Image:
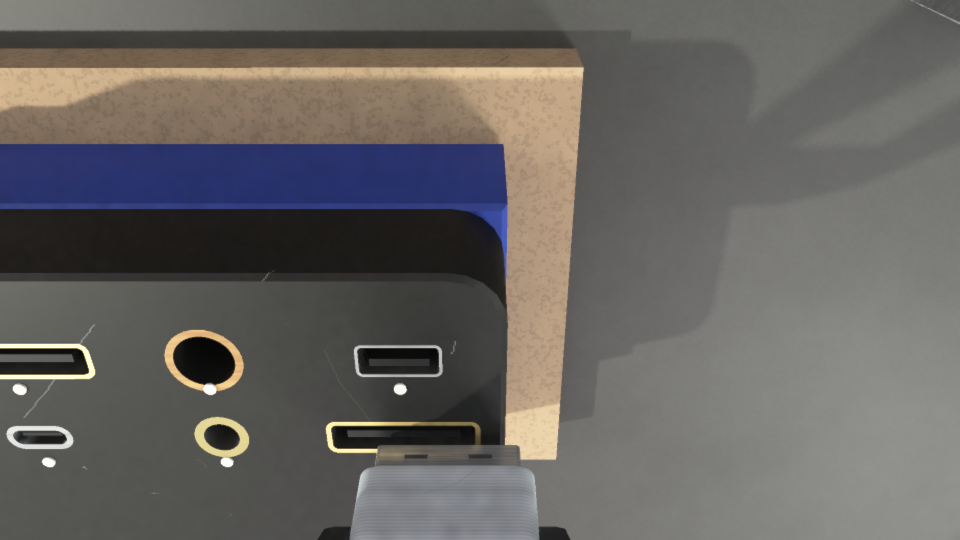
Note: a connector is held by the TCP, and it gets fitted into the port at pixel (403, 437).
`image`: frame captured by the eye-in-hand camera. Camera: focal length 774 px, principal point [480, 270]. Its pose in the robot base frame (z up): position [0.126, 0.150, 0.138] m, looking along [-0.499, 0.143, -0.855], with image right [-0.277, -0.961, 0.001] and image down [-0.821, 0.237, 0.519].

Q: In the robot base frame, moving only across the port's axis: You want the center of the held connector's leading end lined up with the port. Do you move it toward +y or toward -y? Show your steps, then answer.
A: Move to the right ≈ -7.9 mm, along [-0.37, -0.93, 0.00]
Move further from the camera ≈ -2.1 mm, along [-0.93, 0.37, 0.00]
y: -7.9 × -0.93 + -2.1 × 0.37 = 6.6 mm
Answer: +y
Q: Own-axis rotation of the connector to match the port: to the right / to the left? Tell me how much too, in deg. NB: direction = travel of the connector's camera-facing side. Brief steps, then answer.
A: Across its leading end, its midline runs from [378, 455] to [519, 455]
Matched to the port, that would run from [378, 455] to [519, 455]
So it's rolled about 0°
Answer: 0°
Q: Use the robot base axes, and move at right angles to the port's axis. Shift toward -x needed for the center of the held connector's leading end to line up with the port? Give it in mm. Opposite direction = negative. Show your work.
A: Move to the right ≈ -7.9 mm, along [-0.37, -0.93, 0.00]
Move further from the camera ≈ -2.1 mm, along [-0.93, 0.37, 0.00]
x: -7.9 × -0.37 + -2.1 × -0.93 = 4.9 mm
Answer: -4.9
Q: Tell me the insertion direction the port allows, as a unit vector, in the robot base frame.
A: [0.00, 0.00, -1.00]
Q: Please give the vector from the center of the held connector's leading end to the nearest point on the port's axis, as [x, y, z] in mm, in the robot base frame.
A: [4.8, 6.5, 0.0]
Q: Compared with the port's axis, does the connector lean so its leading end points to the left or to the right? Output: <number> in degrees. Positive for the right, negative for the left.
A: 0
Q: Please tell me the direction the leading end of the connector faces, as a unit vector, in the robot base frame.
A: [0.00, 0.00, -1.00]
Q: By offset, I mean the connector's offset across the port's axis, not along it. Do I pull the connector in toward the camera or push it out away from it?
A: Pull it in toward the camera, 2.1 mm.
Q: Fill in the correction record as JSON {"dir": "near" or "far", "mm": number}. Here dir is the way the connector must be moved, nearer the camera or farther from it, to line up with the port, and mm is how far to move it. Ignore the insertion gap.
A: {"dir": "near", "mm": 2.1}
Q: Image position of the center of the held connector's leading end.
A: [449, 455]
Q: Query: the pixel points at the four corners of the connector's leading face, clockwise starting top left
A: [377, 443], [520, 443], [519, 465], [379, 465]
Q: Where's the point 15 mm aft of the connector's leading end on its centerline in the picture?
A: [445, 526]
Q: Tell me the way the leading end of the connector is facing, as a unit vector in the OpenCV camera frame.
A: [0.00, -0.52, 0.86]
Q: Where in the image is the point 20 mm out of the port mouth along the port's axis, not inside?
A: [392, 533]
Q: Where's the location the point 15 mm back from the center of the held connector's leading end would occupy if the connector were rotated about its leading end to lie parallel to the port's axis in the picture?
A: [445, 526]
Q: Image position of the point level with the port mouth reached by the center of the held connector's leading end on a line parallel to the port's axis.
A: [449, 449]
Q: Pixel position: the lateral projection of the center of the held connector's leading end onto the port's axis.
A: [403, 442]
